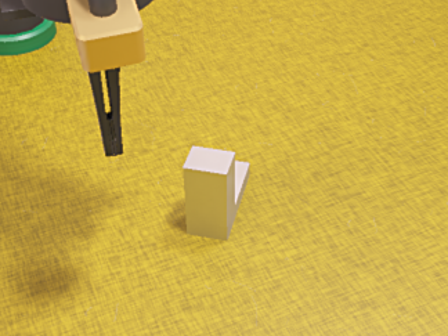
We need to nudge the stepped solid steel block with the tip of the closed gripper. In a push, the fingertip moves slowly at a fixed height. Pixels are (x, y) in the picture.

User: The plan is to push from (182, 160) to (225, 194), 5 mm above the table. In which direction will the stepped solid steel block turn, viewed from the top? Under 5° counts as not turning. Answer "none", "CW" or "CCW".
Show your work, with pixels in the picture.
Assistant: In the picture, it goes mostly right.
The center of mass is at (214, 192). Projected to the push's height, it's at (214, 211).
The push's line passes above the center of mass.
Pushing right, above the center of mass, turns it clockwise.
Answer: CW
